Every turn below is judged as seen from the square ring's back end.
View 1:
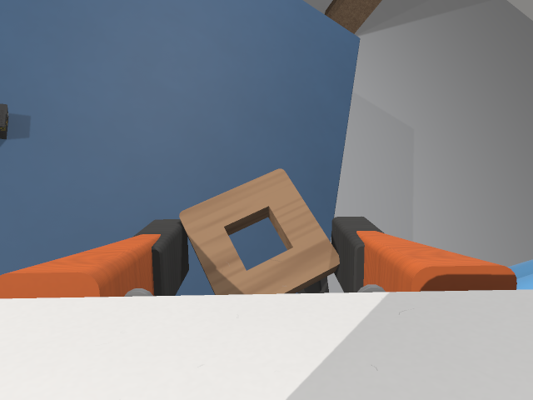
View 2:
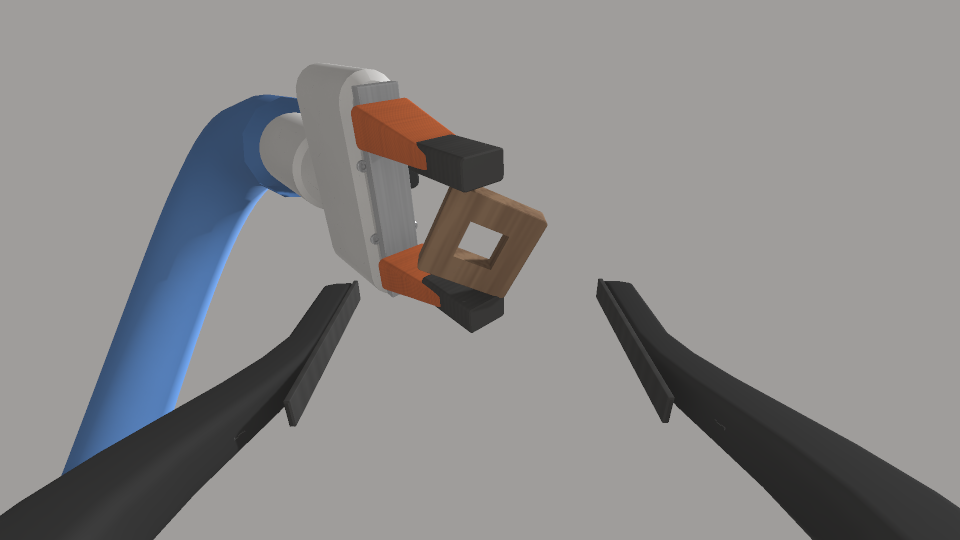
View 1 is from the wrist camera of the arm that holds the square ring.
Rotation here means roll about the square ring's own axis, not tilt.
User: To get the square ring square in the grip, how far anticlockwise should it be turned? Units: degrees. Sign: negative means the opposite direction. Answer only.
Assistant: -27
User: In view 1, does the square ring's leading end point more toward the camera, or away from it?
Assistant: Away
